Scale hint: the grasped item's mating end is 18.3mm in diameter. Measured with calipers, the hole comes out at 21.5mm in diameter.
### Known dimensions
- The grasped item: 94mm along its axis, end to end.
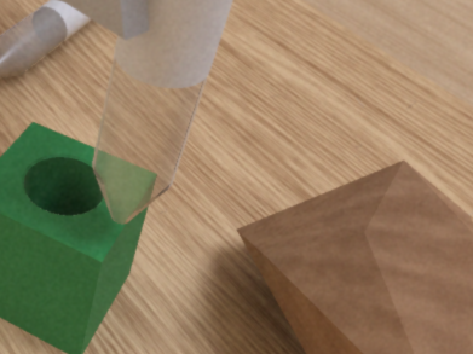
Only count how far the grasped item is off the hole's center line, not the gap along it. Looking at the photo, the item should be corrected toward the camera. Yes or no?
No
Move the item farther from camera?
Yes
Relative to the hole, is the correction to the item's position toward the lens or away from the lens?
Away from the lens
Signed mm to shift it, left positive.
15.3 mm
